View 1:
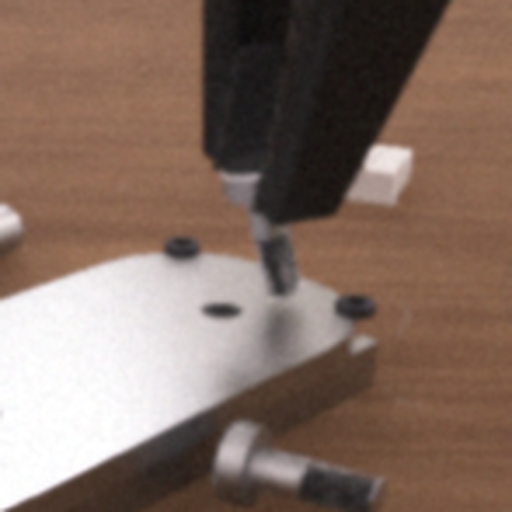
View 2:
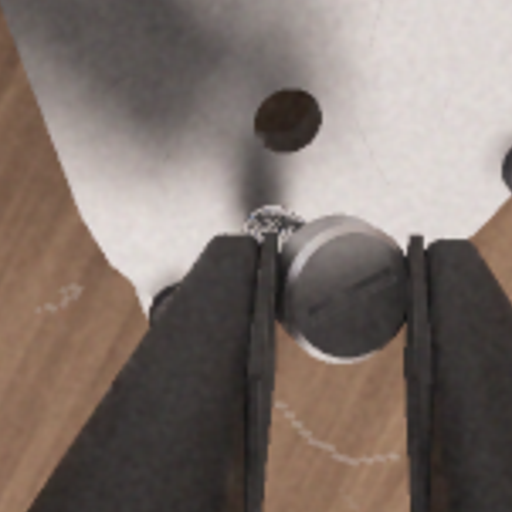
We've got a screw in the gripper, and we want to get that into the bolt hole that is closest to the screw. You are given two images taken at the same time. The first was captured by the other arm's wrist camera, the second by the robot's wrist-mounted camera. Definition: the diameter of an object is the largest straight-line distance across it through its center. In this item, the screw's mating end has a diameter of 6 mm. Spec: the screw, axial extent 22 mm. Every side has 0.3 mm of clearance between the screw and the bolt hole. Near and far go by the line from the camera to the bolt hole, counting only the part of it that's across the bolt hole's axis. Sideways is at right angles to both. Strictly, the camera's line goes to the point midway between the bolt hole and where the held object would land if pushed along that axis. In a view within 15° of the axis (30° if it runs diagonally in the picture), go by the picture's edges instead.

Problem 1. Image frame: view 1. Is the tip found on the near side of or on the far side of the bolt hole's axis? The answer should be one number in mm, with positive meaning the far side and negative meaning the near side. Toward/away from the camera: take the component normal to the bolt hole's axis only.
4
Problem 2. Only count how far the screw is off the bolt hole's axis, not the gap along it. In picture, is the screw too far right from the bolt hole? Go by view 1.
Yes
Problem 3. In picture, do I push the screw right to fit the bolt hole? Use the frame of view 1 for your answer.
No
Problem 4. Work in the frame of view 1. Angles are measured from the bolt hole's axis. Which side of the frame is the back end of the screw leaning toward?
Left
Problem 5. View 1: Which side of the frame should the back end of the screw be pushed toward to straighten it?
Right
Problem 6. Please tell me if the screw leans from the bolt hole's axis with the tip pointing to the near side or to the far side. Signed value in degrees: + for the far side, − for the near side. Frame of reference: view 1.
3
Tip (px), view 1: (284, 290)
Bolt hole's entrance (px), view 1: (221, 310)
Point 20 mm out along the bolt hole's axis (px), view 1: (225, 190)
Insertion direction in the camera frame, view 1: [-0.03, 0.91, 0.42]
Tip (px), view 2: (270, 235)
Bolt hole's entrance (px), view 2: (288, 121)
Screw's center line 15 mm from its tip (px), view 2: (322, 273)
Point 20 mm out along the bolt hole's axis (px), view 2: (341, 217)
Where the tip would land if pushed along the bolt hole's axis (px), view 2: (266, 224)
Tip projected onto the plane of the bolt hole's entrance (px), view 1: (283, 303)
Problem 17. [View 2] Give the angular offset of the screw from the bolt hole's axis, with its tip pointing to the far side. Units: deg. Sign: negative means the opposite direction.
11
